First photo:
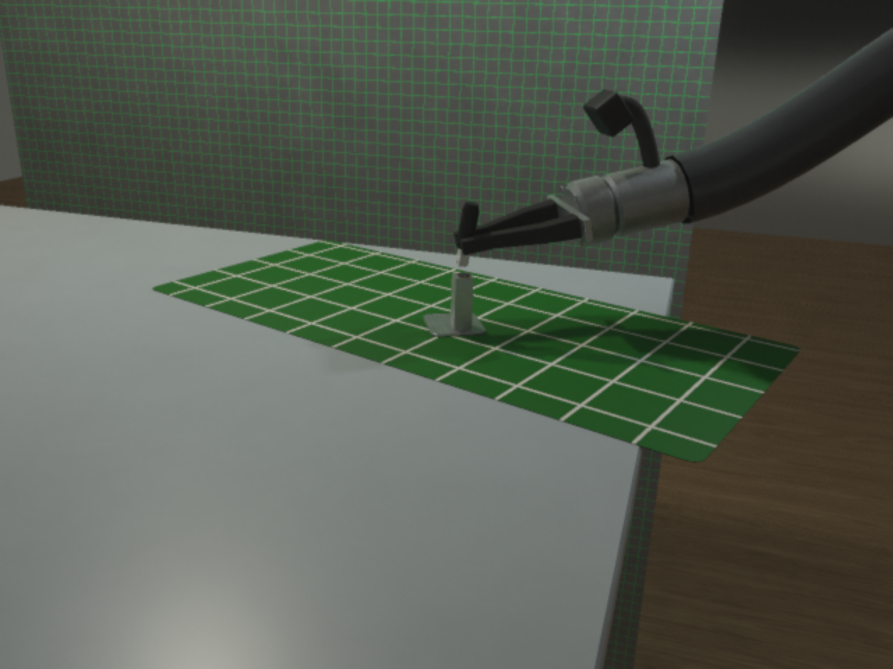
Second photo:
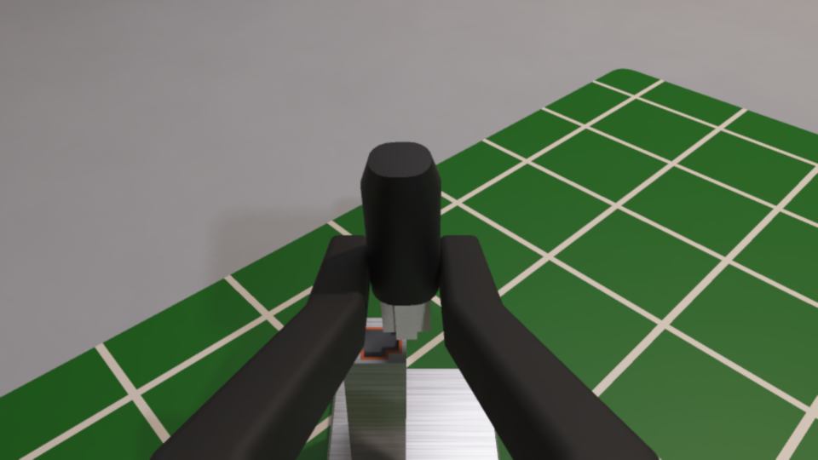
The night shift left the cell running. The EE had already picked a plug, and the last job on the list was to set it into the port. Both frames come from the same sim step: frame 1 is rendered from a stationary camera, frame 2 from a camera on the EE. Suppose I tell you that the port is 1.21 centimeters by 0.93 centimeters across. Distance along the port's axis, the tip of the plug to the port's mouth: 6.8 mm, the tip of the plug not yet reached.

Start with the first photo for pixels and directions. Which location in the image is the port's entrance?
(462, 275)

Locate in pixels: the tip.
(460, 264)

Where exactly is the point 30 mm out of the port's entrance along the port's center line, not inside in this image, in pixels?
(463, 240)

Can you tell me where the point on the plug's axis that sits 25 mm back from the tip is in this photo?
(466, 236)

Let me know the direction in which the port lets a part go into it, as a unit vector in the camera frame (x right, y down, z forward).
[-0.03, 0.93, 0.36]

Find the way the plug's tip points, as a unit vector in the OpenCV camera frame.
[-0.17, 0.92, 0.35]

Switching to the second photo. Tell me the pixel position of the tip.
(406, 321)

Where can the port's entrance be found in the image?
(375, 339)

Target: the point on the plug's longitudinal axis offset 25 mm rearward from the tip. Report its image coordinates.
(403, 255)

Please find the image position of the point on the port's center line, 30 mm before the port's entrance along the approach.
(371, 250)

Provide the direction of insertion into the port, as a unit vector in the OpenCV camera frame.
[0.00, 0.78, 0.62]

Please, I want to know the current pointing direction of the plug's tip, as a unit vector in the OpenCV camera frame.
[0.03, 0.69, 0.72]

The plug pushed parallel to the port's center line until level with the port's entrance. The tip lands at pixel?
(406, 339)

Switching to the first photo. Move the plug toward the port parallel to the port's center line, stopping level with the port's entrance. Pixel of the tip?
(460, 272)

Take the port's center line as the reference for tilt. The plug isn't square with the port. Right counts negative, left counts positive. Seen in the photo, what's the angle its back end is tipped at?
-8°

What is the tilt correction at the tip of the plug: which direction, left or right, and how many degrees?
Right, 8°

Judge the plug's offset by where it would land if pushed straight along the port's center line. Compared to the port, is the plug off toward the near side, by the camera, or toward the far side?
Toward the far side, 7.8 mm.

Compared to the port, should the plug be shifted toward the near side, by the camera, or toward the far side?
Toward the near side, 7.8 mm.

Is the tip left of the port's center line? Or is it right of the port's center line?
Left

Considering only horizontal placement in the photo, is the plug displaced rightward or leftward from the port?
It's displaced leftward.

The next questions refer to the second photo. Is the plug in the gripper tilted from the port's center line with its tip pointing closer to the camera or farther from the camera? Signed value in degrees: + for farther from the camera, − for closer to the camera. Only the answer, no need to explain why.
8

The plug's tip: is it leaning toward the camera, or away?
away

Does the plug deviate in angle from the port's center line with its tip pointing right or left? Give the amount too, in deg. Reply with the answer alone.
2 degrees right
